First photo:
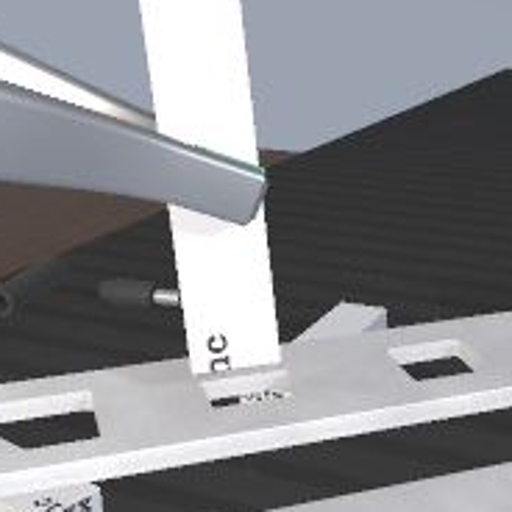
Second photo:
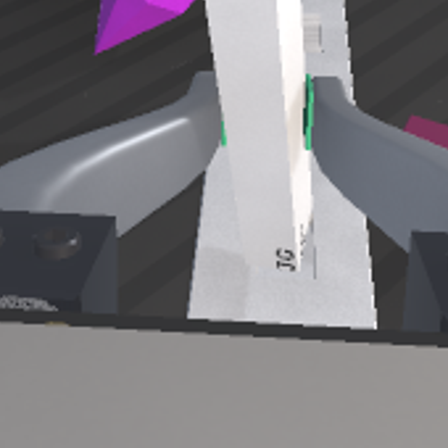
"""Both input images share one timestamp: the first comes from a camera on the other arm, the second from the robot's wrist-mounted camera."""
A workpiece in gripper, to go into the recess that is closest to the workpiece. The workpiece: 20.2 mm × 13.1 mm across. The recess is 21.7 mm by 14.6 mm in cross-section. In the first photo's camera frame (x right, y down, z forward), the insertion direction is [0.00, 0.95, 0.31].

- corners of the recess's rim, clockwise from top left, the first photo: [200, 382], [287, 369], [305, 393], [212, 408]
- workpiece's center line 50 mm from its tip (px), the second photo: [265, 88]
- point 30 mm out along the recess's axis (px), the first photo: [246, 267]

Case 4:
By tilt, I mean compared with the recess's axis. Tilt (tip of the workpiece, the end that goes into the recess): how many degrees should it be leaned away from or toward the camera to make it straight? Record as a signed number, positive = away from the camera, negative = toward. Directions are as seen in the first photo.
3.0°

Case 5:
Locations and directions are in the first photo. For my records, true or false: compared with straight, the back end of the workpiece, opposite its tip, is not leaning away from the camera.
False
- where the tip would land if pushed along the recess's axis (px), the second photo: [279, 253]
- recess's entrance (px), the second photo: [286, 243]
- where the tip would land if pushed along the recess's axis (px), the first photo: [237, 387]

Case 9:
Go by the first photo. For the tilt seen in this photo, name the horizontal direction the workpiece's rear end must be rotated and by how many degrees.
Right, 4.2°

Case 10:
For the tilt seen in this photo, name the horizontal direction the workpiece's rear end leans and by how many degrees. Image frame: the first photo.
Left, 4.2°
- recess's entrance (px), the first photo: [251, 387]

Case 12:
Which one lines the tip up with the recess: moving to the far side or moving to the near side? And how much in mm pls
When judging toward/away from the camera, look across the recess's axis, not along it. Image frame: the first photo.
near side, 0.9 mm

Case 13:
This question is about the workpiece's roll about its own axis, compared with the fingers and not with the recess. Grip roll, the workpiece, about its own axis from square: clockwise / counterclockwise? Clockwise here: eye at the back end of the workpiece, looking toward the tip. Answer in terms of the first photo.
clockwise
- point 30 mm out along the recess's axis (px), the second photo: [287, 160]
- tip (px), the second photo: [279, 234]
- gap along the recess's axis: 7.2 mm
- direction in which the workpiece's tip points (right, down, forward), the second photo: [0.10, 0.77, 0.63]

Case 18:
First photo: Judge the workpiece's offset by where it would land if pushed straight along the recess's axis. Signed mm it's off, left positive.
3.5 mm

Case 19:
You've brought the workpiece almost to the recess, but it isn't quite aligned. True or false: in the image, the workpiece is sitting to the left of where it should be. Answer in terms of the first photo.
True
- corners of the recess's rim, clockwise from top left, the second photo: [259, 211], [313, 212], [315, 279], [256, 277]
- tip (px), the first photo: [235, 359]

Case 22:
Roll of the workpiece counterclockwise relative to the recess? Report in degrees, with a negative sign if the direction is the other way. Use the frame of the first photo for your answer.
-10.8

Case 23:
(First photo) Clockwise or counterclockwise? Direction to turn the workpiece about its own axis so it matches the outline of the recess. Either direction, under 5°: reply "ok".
counterclockwise
